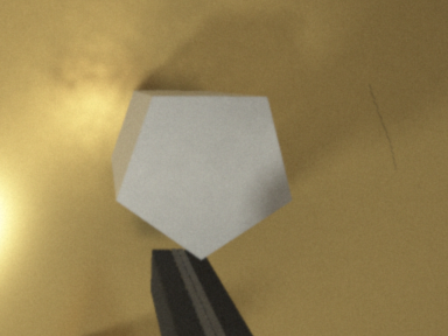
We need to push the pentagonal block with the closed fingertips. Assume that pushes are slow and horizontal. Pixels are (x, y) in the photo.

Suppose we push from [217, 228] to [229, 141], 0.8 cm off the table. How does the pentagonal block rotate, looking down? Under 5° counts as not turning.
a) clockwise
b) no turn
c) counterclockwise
c
